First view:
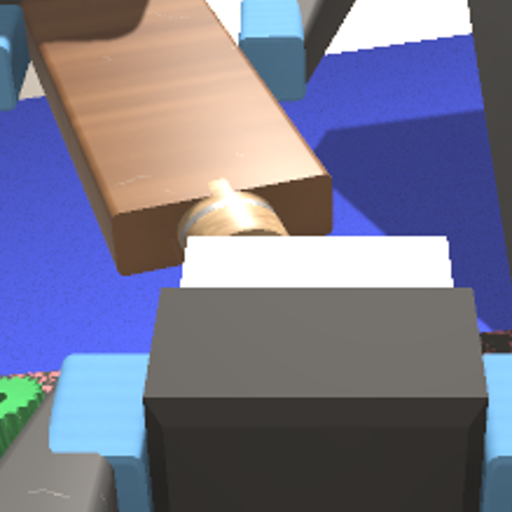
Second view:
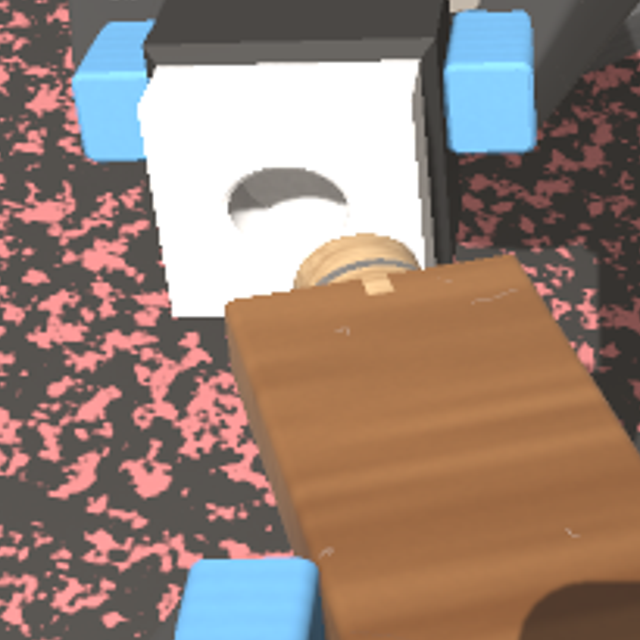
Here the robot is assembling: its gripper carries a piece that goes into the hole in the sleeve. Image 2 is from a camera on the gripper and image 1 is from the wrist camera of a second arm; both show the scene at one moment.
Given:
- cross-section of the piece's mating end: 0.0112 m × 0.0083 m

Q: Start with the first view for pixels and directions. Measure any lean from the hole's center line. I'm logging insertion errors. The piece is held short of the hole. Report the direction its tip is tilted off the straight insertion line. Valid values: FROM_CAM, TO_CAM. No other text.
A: TO_CAM
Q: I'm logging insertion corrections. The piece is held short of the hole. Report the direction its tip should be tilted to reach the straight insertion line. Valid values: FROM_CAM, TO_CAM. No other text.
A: FROM_CAM
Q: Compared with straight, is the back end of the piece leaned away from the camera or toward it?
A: Away from the camera
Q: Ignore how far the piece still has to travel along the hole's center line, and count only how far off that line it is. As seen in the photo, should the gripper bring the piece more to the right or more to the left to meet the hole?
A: It should bring it more to the right.
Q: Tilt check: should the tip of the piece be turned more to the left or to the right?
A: left
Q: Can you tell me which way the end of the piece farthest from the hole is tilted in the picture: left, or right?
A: Left
